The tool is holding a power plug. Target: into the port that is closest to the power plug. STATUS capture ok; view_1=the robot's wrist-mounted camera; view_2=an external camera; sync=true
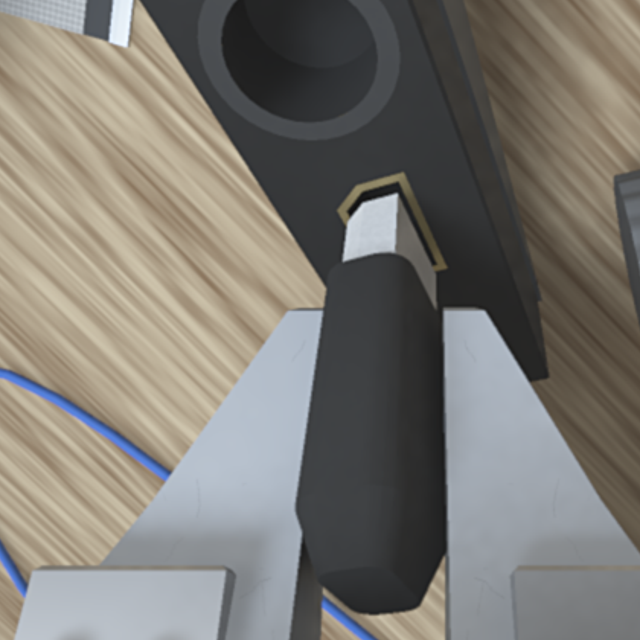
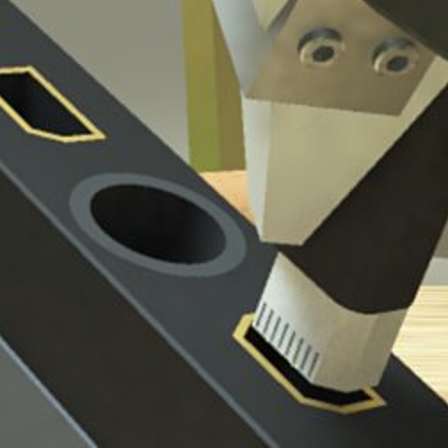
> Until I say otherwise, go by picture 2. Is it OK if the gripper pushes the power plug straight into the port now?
Yes. It's lined up and straight, so guide it straight in.
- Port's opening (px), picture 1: (390, 232)
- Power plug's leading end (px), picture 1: (390, 242)
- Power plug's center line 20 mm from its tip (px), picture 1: (384, 351)
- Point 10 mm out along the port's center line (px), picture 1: (387, 281)
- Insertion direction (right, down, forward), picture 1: [0.00, -0.71, 0.71]
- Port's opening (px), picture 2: (300, 361)
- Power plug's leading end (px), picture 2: (306, 350)
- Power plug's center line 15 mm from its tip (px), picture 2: (348, 244)
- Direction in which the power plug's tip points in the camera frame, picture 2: [-0.27, 0.87, 0.41]
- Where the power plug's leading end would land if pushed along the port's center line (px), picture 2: (301, 362)
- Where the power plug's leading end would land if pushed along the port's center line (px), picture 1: (390, 233)
